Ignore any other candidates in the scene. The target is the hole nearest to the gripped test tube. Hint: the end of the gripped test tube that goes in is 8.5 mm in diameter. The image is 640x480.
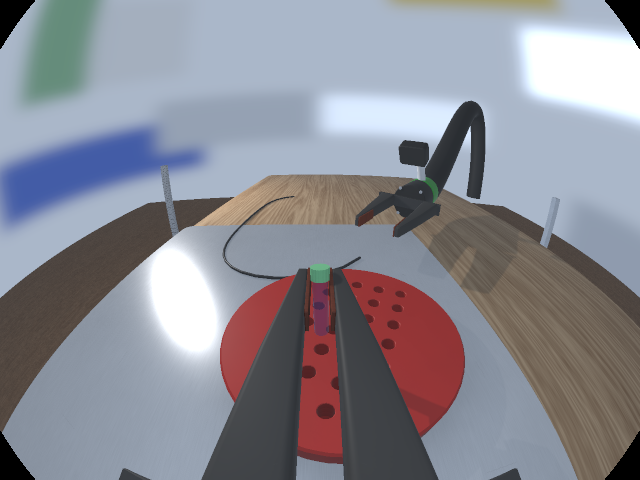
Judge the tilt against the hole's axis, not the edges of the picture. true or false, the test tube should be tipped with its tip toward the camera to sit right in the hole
false
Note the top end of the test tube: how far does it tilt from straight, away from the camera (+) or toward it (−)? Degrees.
11°
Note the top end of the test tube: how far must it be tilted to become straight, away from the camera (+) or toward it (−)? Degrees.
-11°
